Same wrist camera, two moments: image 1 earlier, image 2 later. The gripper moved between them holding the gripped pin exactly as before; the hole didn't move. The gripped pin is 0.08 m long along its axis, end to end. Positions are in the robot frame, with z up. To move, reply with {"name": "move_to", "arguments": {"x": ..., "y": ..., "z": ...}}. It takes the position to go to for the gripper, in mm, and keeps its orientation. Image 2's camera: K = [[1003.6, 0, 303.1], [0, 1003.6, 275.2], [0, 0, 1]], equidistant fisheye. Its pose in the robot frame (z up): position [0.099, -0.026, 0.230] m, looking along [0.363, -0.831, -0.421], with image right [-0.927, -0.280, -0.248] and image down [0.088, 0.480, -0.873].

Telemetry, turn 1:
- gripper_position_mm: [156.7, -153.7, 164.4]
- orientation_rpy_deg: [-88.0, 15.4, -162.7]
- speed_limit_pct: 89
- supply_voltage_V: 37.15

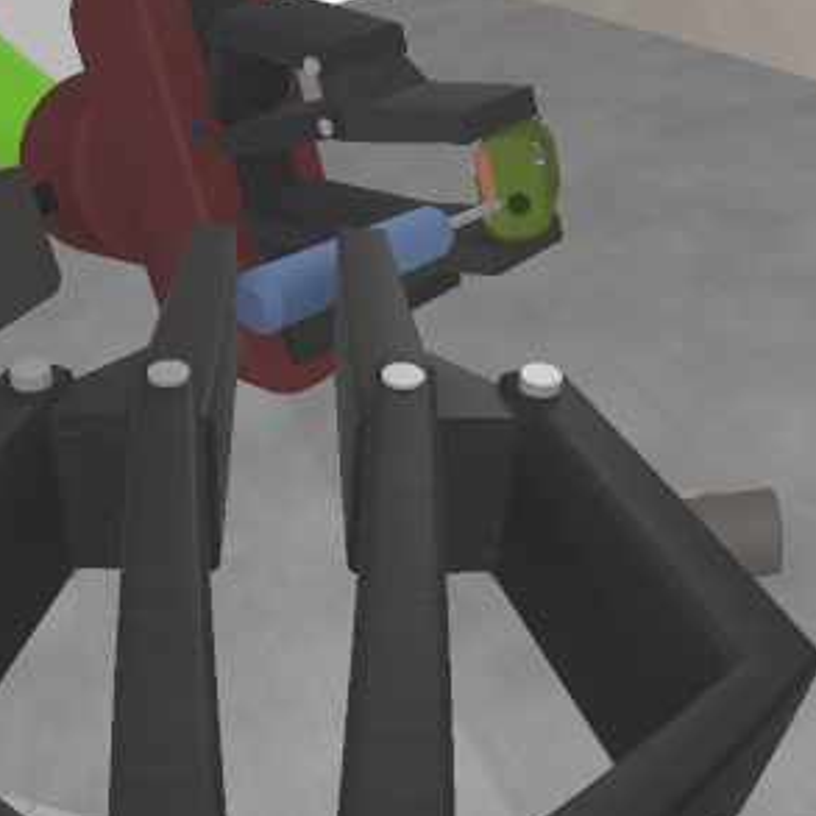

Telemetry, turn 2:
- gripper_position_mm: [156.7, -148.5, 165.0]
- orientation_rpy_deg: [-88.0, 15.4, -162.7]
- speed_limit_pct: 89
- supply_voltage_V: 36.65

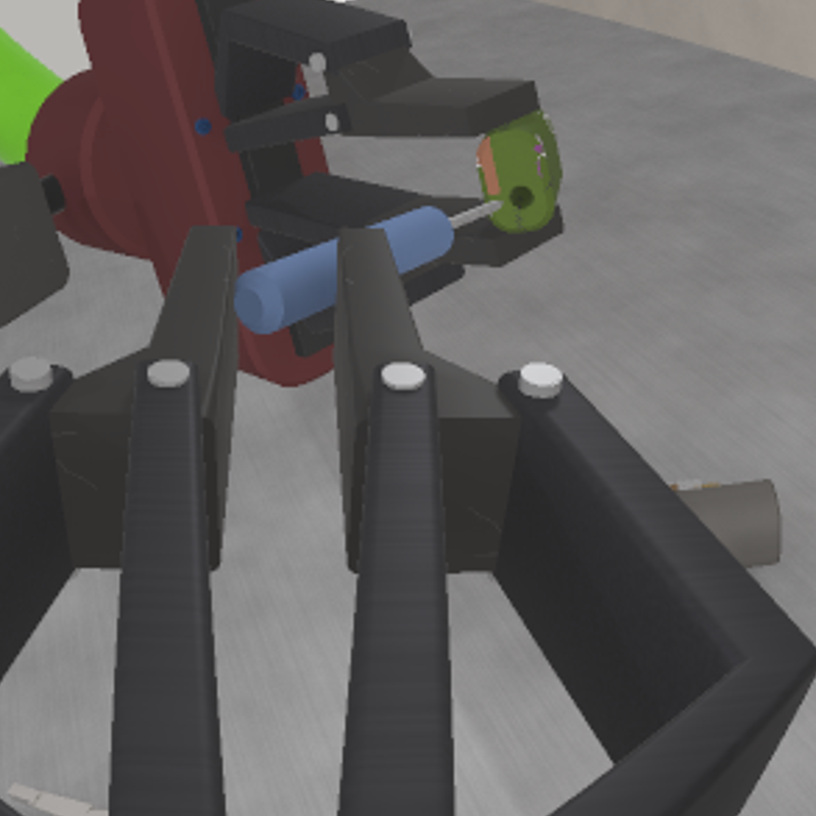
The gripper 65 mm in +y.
{"name": "move_to", "arguments": {"x": 156.7, "y": -83.5, "z": 165.0}}
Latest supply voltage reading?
36.65 V
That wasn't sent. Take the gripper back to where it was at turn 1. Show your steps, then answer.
Now at [156.7, -148.5, 165.0]
Move by [0.0, -5.2, -0.6]
x: 156.7 + 0.0 = 156.7
y: -148.5 - 5.2 = -153.7
z: 165.0 - 0.6 = 164.4
Answer: {"name": "move_to", "arguments": {"x": 156.7, "y": -153.7, "z": 164.4}}
